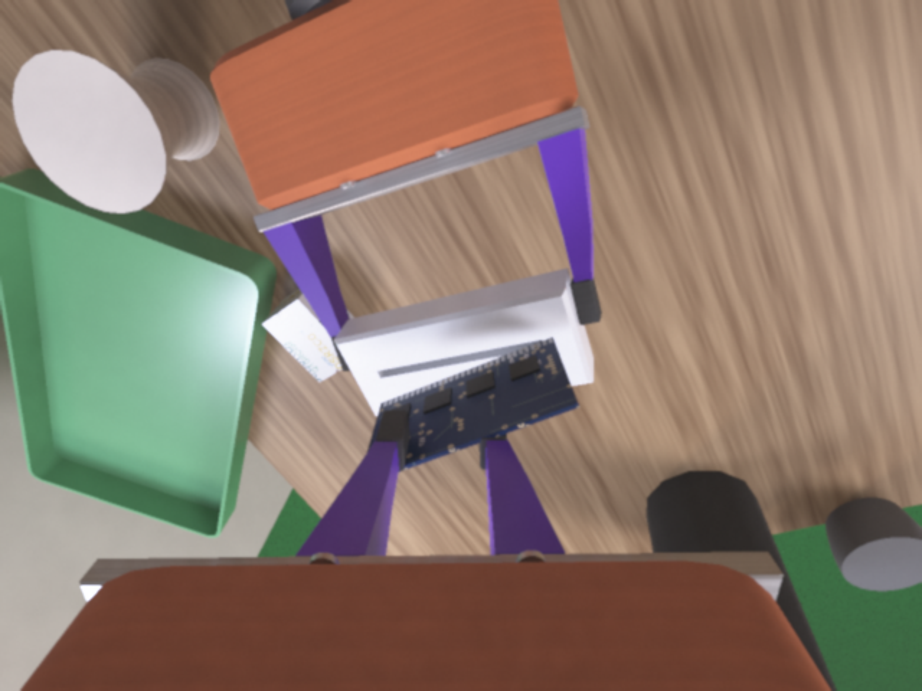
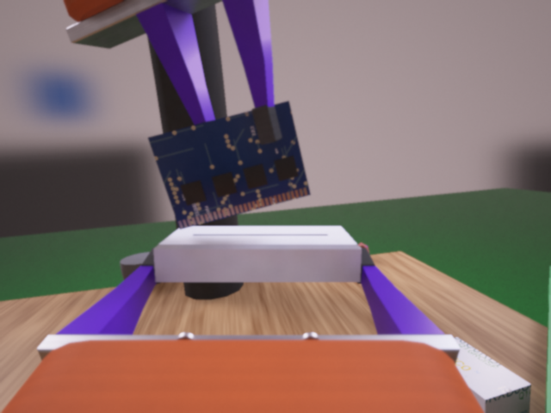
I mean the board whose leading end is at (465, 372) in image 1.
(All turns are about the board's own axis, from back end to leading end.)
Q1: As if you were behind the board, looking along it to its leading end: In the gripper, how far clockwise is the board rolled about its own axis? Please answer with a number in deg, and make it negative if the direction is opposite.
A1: -22

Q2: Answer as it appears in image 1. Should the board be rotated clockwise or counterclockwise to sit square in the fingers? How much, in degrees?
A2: 22 degrees clockwise
